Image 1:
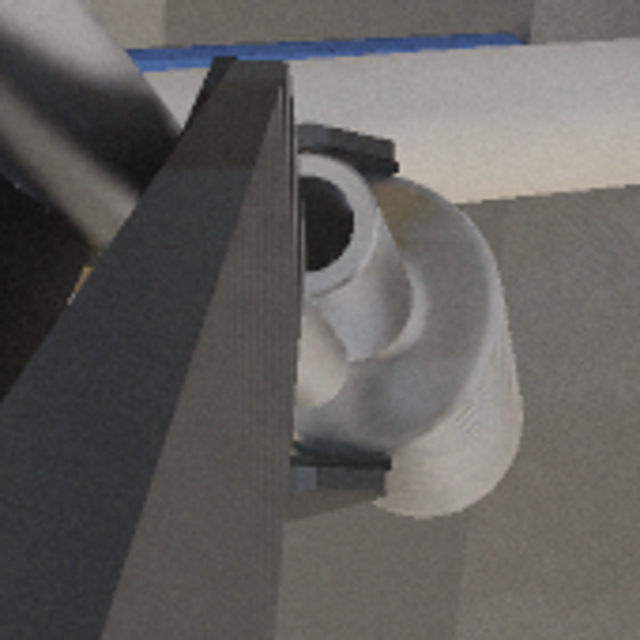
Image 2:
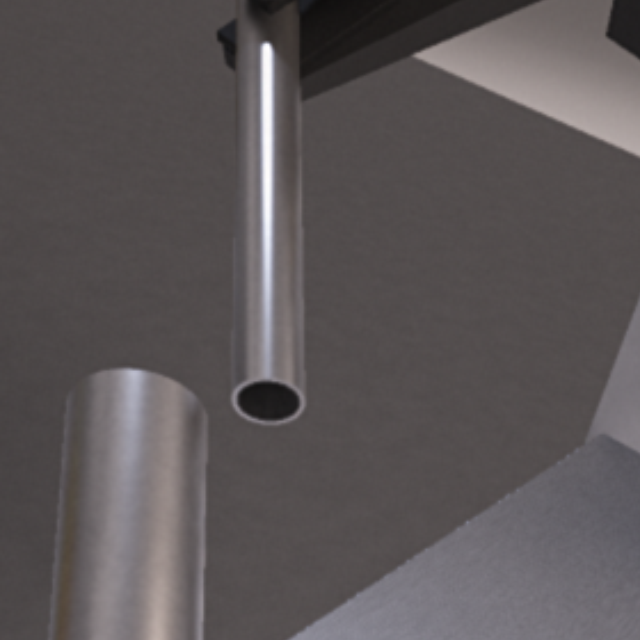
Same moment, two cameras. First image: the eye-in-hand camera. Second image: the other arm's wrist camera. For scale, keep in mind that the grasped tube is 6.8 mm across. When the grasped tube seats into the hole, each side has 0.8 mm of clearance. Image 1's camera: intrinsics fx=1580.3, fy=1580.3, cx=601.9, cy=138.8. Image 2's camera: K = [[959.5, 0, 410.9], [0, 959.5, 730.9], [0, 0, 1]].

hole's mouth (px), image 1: (303, 224)
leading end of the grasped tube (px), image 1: (305, 364)
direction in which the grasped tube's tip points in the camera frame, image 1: [-0.03, 0.30, 0.95]
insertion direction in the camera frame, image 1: [-0.03, 0.30, 0.95]
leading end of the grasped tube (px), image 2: (268, 401)
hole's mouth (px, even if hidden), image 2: (138, 410)
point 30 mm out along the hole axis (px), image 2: (150, 162)
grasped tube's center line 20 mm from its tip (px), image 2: (268, 234)
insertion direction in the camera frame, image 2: [0.05, 0.95, -0.31]
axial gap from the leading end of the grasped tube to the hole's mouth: 1.5 mm
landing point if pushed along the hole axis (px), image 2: (268, 415)
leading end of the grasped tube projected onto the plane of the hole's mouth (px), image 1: (308, 367)
